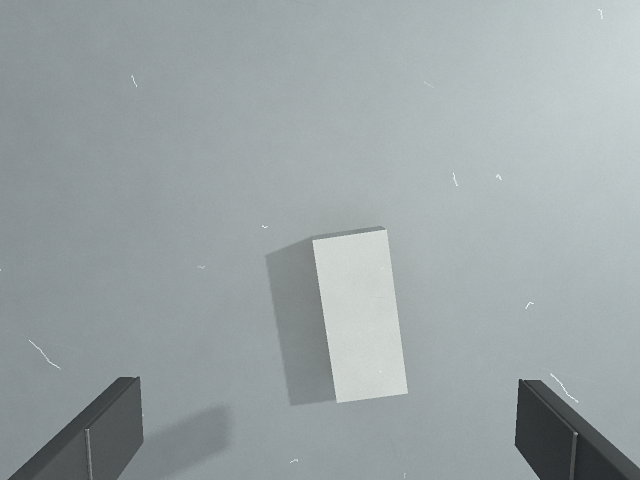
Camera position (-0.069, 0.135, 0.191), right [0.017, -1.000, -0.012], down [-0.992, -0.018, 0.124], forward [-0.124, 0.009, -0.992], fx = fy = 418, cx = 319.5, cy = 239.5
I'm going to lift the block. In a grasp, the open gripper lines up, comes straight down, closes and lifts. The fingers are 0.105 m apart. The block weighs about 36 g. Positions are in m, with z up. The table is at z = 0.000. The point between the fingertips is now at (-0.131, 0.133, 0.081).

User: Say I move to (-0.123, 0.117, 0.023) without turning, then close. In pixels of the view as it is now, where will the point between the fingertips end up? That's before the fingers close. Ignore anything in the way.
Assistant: (367, 321)

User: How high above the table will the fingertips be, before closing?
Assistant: 0.023 m

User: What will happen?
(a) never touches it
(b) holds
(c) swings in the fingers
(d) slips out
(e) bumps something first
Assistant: a

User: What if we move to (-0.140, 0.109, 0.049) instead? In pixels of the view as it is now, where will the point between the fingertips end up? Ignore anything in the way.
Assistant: (395, 389)

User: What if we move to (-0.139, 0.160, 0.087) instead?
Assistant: (227, 450)

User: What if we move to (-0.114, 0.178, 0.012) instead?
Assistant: (225, 291)

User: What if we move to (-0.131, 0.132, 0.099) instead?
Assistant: (333, 451)

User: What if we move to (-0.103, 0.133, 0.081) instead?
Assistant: (330, 316)
